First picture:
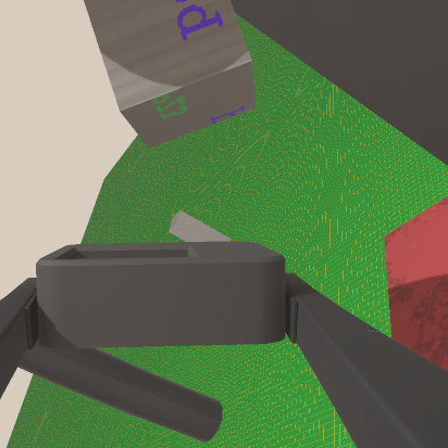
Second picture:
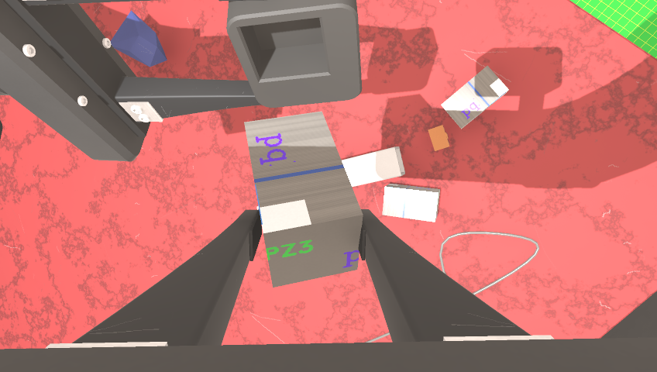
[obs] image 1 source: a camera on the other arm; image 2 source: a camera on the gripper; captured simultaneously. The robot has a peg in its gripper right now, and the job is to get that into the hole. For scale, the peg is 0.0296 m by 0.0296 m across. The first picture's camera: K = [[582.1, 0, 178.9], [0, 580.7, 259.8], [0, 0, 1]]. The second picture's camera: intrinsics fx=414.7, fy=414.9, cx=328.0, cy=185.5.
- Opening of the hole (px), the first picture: [129, 251]
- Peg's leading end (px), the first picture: [194, 109]
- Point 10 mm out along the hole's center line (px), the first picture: [128, 210]
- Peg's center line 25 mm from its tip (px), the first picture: [161, 15]
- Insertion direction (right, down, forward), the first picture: [0.02, 0.99, 0.11]
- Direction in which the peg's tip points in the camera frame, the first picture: [0.31, 0.94, -0.12]
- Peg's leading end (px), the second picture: [286, 146]
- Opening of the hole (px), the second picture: [287, 53]
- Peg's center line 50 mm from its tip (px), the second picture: [313, 245]
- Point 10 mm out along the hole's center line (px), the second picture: [287, 72]
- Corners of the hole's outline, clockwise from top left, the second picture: [239, 28], [319, 19], [328, 73], [260, 81]
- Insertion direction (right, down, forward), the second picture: [-0.04, -0.90, 0.43]
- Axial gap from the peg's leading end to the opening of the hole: 0.0336 m
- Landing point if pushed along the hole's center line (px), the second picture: [286, 80]
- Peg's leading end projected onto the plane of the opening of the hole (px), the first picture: [195, 251]
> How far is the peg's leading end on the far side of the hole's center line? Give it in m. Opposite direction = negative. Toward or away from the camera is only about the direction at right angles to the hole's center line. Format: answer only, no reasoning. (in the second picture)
0.0165
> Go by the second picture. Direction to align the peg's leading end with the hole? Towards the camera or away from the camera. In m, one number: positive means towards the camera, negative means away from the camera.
0.0165
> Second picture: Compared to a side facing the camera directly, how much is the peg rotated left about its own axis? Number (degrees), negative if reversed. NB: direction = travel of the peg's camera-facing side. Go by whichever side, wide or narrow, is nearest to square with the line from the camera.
-8
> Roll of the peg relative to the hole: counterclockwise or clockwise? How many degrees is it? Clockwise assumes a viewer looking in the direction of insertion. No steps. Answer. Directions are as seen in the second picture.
Clockwise, 9°
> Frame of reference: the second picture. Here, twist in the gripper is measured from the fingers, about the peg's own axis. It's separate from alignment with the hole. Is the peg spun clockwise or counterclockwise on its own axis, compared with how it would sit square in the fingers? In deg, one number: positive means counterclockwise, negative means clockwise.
2
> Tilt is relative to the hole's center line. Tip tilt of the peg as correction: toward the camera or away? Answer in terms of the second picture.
As correction, the tip should be tilted 19° toward the camera.
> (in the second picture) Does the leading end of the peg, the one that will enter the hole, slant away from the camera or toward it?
away
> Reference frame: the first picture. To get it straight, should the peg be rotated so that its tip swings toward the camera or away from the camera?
Away from the camera
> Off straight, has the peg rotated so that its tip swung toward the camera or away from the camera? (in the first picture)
Toward the camera
